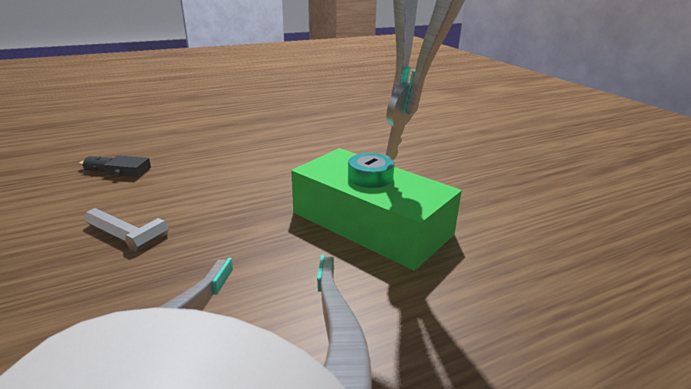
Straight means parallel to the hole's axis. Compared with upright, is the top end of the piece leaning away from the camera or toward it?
toward
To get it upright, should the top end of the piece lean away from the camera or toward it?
away
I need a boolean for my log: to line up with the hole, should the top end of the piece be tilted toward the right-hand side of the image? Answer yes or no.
no
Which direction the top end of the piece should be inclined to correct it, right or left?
It should be inclined to the left.
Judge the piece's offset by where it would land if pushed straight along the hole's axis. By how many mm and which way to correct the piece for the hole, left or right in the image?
10.4 mm left
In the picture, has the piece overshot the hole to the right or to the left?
It has overshot to the right.
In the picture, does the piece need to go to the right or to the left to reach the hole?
It needs to go to the left.
